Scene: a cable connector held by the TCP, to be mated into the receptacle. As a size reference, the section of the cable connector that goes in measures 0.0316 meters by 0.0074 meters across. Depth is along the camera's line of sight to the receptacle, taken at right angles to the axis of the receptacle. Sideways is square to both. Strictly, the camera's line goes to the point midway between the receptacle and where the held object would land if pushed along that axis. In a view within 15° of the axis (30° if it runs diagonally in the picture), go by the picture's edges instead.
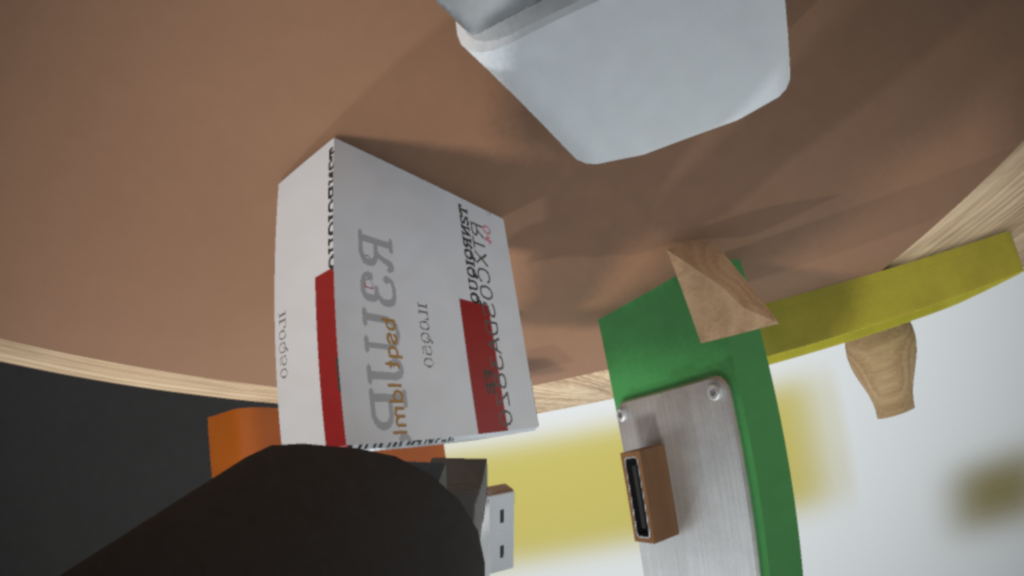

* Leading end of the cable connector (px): (509, 526)
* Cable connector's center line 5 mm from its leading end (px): (495, 529)
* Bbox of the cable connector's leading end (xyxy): [504, 482, 514, 569]
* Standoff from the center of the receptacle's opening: 51.1 mm
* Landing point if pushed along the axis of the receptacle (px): (629, 495)
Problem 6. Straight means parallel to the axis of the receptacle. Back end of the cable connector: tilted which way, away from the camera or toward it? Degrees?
Toward the camera, 4°
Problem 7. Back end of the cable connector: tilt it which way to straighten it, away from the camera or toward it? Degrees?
Away from the camera, 4°
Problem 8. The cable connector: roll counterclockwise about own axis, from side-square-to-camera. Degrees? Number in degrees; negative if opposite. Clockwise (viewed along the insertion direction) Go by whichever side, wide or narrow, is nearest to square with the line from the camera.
-31
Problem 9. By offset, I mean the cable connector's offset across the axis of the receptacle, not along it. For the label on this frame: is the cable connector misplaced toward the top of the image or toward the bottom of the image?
Top
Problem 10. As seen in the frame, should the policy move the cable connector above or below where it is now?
Below
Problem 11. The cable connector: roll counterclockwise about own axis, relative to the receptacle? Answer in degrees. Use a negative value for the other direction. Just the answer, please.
-20
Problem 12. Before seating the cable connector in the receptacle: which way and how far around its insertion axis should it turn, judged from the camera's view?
counterclockwise 20°
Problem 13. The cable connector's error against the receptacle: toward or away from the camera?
Away
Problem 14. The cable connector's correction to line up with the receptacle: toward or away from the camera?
Toward
